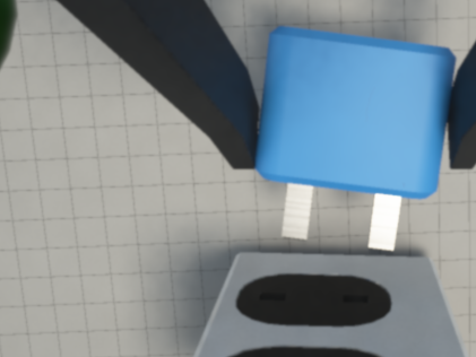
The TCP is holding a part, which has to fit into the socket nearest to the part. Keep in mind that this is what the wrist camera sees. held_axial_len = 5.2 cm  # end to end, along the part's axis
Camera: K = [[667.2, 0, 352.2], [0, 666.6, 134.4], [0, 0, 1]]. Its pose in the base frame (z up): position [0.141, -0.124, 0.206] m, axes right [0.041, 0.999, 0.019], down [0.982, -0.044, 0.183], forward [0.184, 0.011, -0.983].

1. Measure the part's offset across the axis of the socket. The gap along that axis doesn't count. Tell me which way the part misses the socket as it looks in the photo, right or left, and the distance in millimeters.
Right, 5.6 millimeters

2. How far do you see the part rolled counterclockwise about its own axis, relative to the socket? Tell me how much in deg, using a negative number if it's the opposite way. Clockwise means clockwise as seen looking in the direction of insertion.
-1

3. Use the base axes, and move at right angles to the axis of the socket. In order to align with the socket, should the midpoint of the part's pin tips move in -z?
Yes

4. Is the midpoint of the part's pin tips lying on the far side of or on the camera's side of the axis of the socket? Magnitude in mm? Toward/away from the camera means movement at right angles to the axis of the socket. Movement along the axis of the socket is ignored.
Camera's side, 4.0 mm

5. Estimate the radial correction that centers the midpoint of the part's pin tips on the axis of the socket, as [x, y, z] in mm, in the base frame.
[-0.4, -5.6, -4.0]

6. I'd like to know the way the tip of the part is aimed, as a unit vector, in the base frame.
[0.98, -0.17, 0.06]

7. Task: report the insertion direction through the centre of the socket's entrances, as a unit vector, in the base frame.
[1.00, -0.08, 0.00]

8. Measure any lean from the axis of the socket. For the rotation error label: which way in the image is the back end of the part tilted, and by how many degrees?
Right, 5°

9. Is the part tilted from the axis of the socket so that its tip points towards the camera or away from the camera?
Towards

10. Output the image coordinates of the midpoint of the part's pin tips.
[337, 242]

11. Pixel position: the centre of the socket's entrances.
[314, 297]

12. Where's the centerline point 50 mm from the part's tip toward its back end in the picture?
[362, 46]

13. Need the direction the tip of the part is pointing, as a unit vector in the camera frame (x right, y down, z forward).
[-0.13, 0.98, 0.12]

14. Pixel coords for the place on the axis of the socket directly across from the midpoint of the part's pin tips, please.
[316, 237]

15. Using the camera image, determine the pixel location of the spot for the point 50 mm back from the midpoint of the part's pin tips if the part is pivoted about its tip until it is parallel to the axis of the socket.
[344, 45]

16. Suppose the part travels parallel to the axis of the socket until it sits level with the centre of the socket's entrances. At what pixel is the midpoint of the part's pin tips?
[335, 304]
